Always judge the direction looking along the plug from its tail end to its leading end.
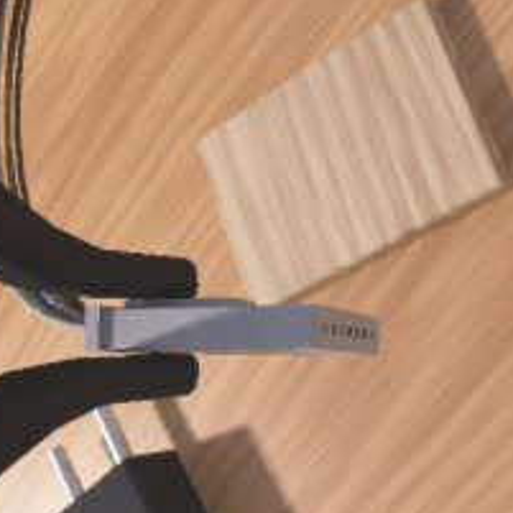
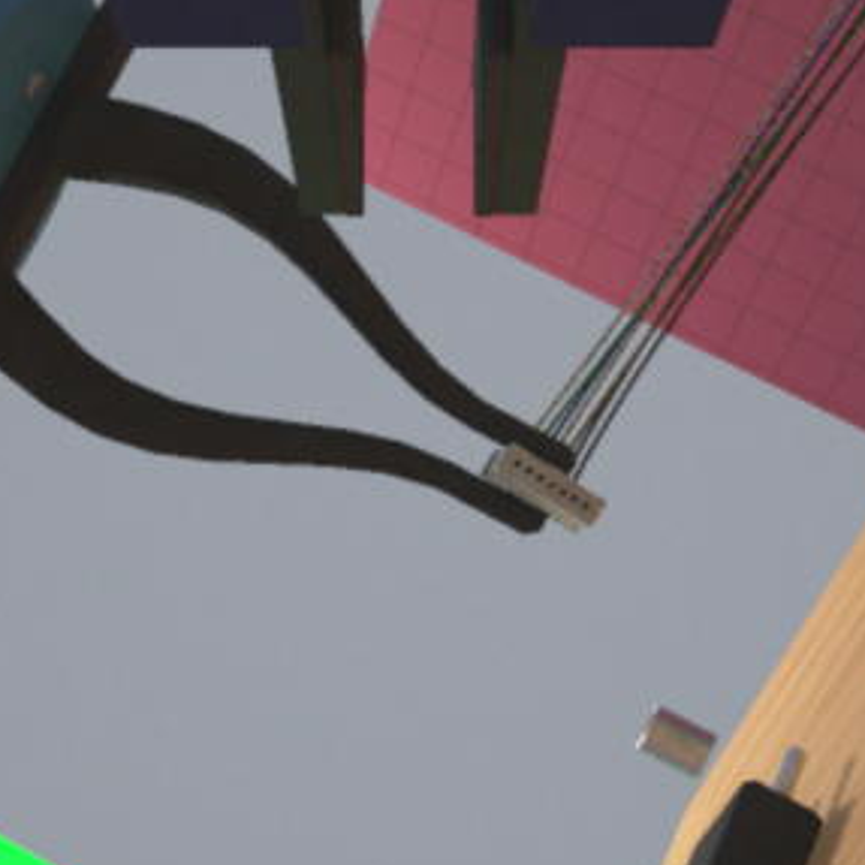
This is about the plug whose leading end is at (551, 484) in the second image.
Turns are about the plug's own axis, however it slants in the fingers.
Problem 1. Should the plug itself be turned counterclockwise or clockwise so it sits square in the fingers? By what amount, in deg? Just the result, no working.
4° clockwise

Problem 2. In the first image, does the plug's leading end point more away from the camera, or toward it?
toward
